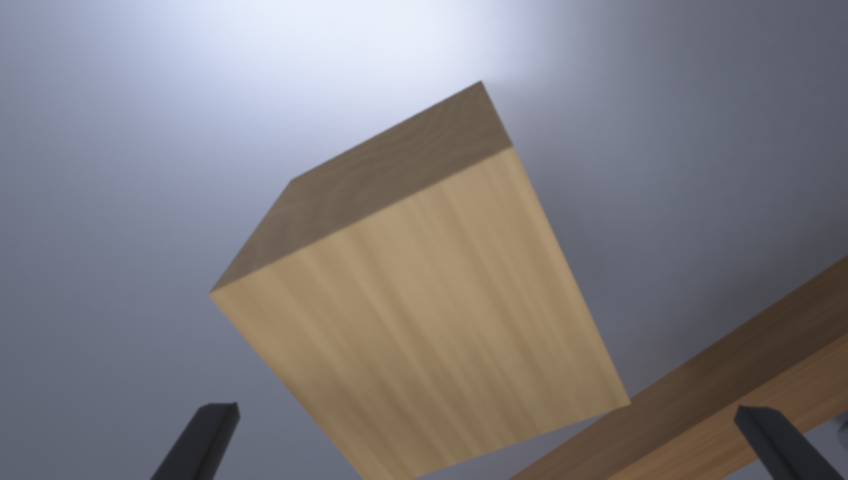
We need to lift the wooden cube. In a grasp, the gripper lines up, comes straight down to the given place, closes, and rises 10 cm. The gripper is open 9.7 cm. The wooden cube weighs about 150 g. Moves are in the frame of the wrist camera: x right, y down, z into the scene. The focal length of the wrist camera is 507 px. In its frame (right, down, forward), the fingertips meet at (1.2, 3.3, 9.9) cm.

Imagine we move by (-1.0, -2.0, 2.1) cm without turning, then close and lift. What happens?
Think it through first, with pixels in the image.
Open fingertips: (227, 294) and (635, 295)
Their height above the table: 4.2 cm
Way in: clear.
The fingers overlap it by 2.1 cm from their tips.
Width at the pads: 7.2 cm
Once gripped, the pads press on it about 25° from head-on.
Weight: about 150 g
Center of mass: (431, 272), 0.1 cm horizontally from the middle of where it's gripped
The pads can hold that.
Answer: It's held firmly, and lifts cleanly.

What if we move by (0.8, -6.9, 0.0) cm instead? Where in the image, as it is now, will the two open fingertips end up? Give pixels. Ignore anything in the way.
(278, 58) and (775, 55)

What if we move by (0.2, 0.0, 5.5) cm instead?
(310, 350) and (630, 352)

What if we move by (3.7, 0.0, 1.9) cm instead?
(425, 381) and (843, 384)

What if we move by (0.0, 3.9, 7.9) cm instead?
(320, 446) and (597, 448)
